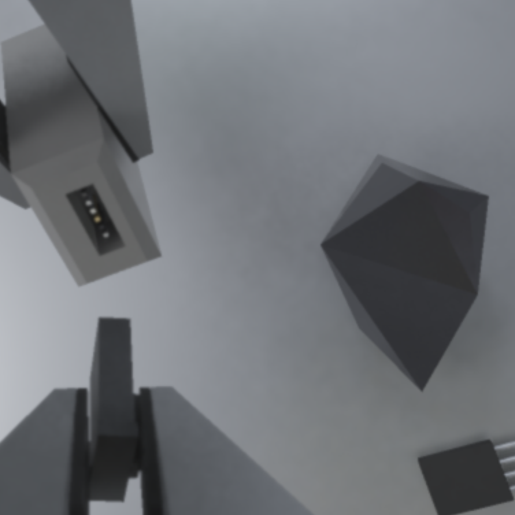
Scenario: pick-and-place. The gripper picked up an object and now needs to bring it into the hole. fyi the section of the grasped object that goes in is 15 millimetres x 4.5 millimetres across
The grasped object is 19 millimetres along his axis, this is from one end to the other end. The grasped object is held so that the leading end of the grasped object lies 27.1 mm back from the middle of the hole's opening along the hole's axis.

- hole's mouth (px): x=96, y=221
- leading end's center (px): x=109, y=348
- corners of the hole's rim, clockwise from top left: x=64, y=194, x=93, y=183, x=126, y=246, x=99, y=256
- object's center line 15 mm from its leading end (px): x=111, y=441
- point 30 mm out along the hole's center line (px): x=122, y=359
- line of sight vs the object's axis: 54 degrees
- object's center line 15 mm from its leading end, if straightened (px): x=124, y=435
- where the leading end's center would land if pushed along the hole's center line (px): x=87, y=225
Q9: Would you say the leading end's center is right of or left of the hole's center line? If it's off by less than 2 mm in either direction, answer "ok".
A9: ok
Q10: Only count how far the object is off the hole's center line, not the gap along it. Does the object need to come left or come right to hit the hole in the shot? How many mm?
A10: Right, 1.5 mm
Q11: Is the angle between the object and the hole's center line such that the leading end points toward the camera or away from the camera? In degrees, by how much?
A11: toward, 4 degrees
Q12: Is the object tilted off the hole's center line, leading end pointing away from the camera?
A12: no
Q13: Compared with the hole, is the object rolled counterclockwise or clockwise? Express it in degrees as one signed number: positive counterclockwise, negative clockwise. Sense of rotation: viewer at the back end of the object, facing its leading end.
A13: -26
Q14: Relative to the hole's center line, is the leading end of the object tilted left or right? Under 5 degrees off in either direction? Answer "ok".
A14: right
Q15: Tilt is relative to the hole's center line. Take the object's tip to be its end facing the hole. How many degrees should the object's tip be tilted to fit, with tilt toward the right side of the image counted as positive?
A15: -7°
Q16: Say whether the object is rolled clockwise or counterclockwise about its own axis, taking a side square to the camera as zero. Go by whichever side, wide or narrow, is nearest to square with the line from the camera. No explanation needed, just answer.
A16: clockwise
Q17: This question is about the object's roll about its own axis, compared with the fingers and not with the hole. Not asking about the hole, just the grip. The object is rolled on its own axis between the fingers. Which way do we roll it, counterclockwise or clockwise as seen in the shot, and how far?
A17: Counterclockwise, 6°
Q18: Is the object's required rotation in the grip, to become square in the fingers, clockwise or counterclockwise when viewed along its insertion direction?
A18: Counterclockwise
